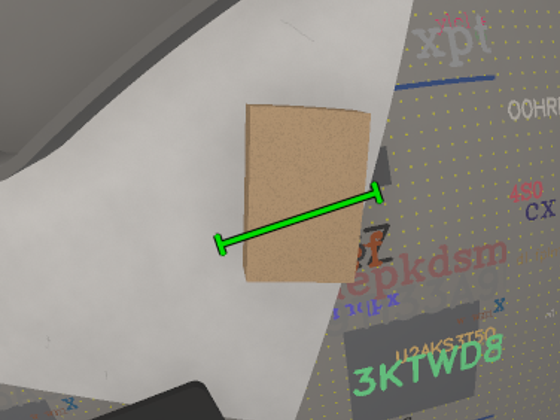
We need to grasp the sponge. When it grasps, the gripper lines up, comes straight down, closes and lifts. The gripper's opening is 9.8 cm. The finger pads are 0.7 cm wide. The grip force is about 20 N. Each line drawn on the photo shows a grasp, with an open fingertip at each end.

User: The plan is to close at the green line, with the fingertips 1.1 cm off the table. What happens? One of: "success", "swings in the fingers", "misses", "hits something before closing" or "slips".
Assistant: success
